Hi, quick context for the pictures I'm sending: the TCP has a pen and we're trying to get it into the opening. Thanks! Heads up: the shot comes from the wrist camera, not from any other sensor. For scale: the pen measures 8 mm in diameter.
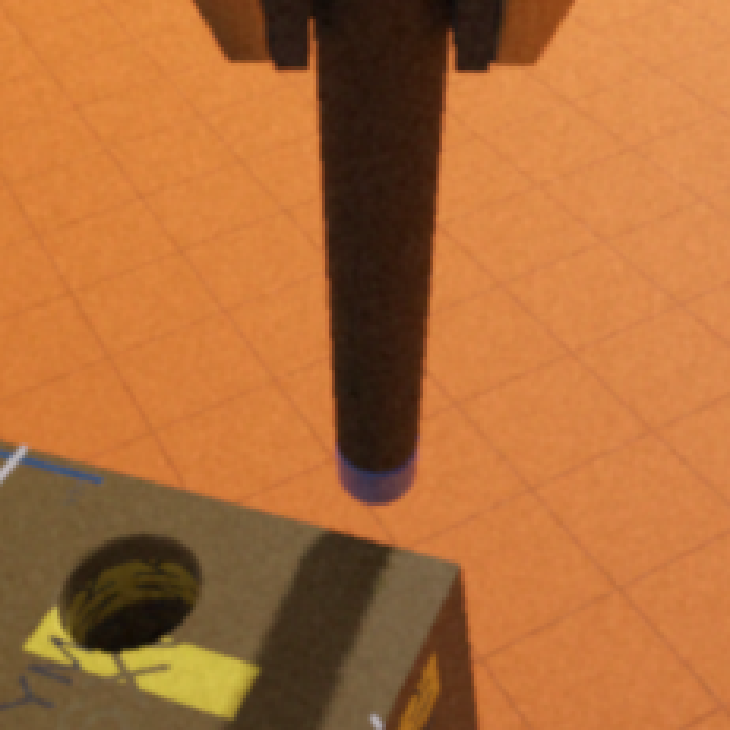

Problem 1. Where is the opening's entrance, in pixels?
[127, 591]
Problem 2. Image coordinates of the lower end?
[376, 471]
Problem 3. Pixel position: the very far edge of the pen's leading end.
[369, 443]
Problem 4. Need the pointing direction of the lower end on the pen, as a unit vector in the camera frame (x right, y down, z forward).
[0.01, 0.52, 0.85]
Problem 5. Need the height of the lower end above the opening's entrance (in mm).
3.4
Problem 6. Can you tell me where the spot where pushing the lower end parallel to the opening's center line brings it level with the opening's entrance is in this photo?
[380, 495]
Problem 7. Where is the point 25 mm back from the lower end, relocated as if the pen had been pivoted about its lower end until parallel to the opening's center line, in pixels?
[347, 273]
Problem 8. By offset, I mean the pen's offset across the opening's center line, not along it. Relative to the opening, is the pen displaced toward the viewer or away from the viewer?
Away from the viewer
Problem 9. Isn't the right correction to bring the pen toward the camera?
Yes
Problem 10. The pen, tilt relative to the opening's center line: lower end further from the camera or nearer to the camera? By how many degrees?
25° further
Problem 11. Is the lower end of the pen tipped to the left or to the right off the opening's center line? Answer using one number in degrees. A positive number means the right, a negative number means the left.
0
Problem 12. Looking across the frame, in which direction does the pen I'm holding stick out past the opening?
To the right.
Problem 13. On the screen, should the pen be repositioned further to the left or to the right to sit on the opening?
It should be repositioned further to the left.
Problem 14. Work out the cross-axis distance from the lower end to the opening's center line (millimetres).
26.6
